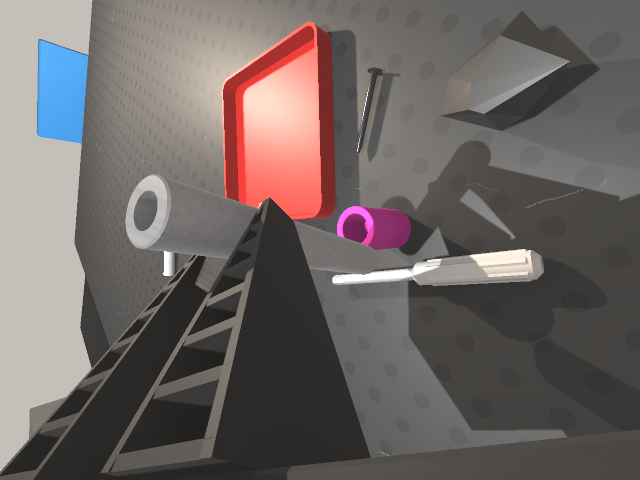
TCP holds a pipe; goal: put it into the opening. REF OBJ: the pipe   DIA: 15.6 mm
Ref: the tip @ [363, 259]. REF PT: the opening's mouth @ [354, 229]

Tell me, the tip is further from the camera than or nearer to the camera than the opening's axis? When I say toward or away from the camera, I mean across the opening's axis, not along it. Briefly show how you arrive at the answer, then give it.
Tip at [363, 259], opening at [354, 229]
Gap along the axis ≈ 2.2 mm
Pushed straight in, it lands at [366, 259]
Its miss has a component of 9.3 px nearer to the camera
Scale that way ≈ 1.53 px/mm
Offset = 9.3 / 1.53 = 6.1 mm
So: nearer

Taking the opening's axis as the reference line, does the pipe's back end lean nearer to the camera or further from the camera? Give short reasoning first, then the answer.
Tip at [363, 259]
50 mm back along its center line: [313, 248]
If it were straight, that would be at [293, 270]
The difference has a component of 18.2 px nearer to the camera
At about 1.77 px/mm, that's 18.2 / 1.77 = 10.3 mm
Its back end leans asin(10.3 / 50) = 12° that way, so its tip points further from the camera
So: nearer

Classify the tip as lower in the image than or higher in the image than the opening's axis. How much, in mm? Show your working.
Tip at [363, 259], opening at [354, 229]
Gap along the axis ≈ 2.2 mm
Pushed straight in, it lands at [366, 259]
Its miss has a component of 31.2 px toward the bottom of the picture
Scale that way ≈ 1.86 px/mm
Offset = 31.2 / 1.86 = 16.8 mm
So: lower, 16.8 mm

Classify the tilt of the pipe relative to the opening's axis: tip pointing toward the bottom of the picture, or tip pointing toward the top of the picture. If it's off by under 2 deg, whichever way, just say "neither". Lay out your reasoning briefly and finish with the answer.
Tip at [363, 259]
50 mm back along its center line: [313, 248]
If it were straight, that would be at [293, 270]
The difference has a component of 20.4 px toward the top of the picture
At about 2.53 px/mm, that's 20.4 / 2.53 = 8.1 mm
Its back end leans asin(8.1 / 50) = 9° that way, so its tip points toward the bottom of the picture
So: down

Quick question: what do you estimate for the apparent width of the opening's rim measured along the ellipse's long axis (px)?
31 px

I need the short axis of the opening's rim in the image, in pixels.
25 px

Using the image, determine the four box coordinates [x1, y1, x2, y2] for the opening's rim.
[342, 213, 367, 244]

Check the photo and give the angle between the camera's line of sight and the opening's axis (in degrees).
36 deg

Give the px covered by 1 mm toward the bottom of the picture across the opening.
1.8

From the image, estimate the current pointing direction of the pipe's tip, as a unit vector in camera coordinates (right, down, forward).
[0.51, 0.14, 0.85]

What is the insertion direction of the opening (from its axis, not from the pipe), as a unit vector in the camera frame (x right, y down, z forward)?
[0.67, -0.03, 0.74]

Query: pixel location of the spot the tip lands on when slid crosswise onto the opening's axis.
[352, 229]
